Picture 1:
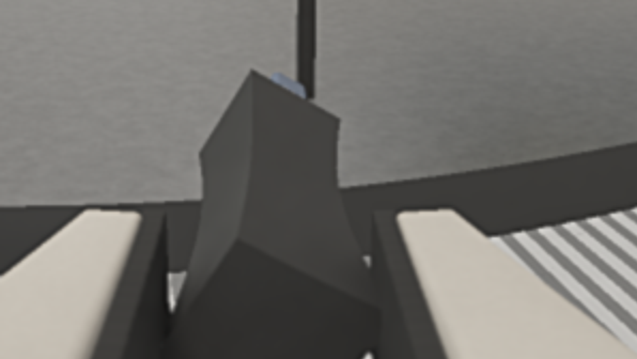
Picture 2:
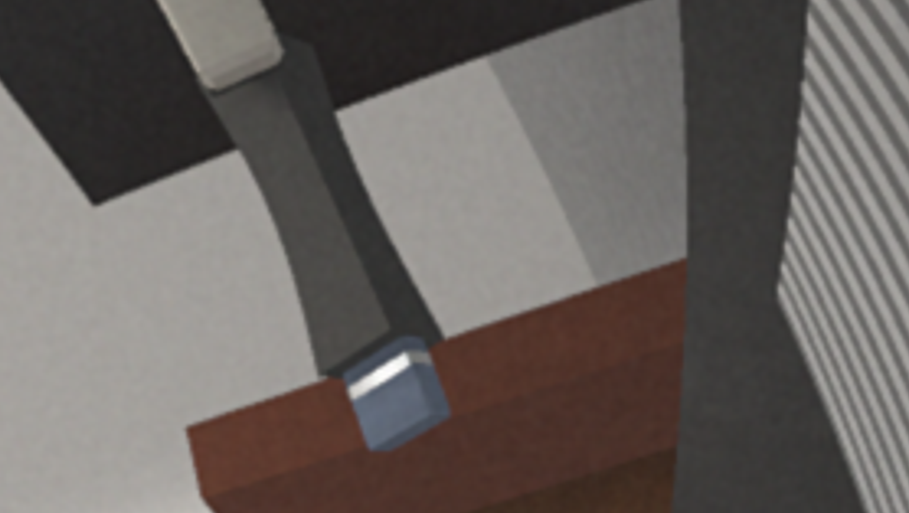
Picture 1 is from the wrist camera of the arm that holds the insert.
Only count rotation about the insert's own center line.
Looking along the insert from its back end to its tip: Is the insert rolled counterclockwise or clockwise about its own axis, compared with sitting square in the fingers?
Clockwise
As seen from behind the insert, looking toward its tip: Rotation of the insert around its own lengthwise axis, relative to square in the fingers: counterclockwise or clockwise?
Clockwise
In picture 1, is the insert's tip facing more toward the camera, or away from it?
Away
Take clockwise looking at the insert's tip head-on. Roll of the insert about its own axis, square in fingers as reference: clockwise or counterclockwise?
Counterclockwise
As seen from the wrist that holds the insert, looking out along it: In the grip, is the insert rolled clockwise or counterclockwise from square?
Clockwise
